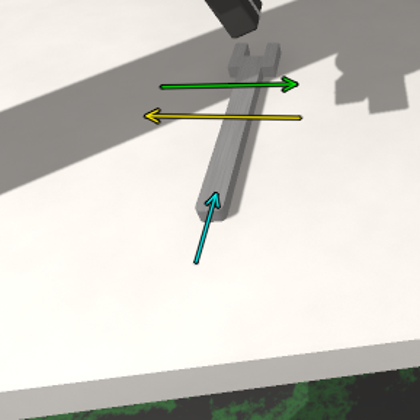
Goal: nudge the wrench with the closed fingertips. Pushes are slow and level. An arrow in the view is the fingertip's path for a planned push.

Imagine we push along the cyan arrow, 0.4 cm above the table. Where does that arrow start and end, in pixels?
From (195, 262) to (215, 194)

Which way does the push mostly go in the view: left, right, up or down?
up

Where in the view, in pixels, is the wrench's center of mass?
(240, 110)

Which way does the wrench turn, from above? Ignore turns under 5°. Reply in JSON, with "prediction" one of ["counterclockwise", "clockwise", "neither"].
{"prediction": "neither"}
